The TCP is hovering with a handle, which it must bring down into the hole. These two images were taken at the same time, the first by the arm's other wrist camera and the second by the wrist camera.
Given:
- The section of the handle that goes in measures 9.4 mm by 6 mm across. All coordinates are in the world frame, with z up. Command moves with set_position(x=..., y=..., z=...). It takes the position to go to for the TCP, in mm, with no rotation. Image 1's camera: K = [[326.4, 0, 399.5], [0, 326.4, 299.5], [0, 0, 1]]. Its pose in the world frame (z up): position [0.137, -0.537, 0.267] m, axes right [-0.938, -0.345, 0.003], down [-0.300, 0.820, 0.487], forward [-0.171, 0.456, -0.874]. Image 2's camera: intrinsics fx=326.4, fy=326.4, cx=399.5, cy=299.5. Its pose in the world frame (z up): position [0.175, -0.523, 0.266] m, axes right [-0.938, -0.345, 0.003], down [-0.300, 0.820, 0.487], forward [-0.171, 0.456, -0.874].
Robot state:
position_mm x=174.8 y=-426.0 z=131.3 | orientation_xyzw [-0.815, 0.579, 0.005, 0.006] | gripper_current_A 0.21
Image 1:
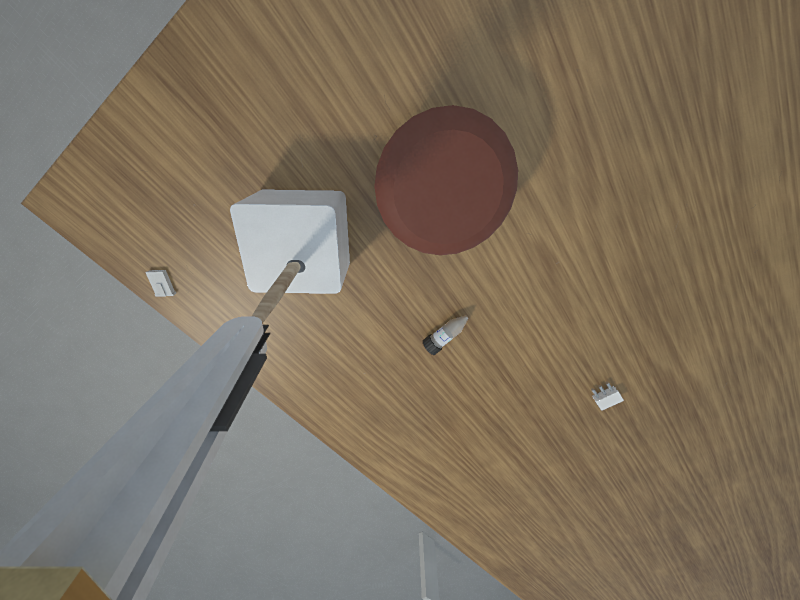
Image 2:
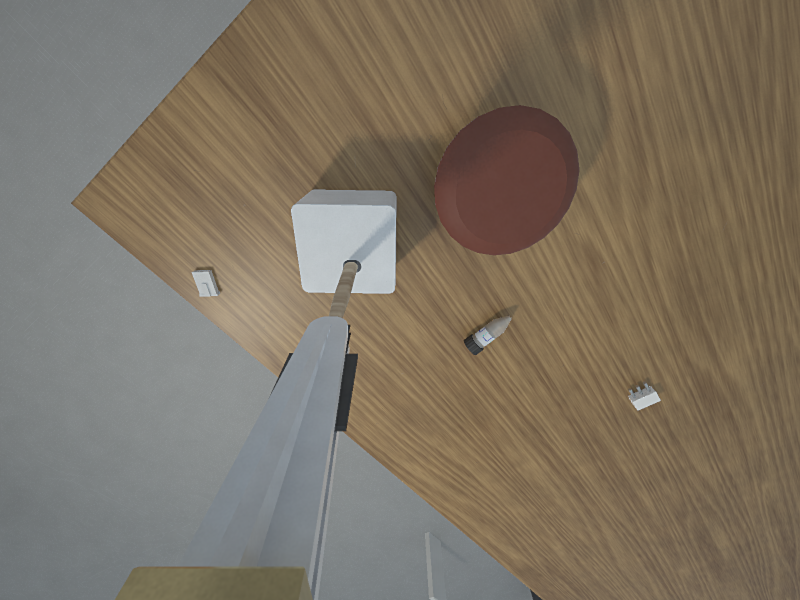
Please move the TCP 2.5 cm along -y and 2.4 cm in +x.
set_position(x=198.8, y=-451.0, z=131.3)
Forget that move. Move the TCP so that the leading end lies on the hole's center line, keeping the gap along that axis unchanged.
set_position(x=174.1, y=-424.5, z=131.3)
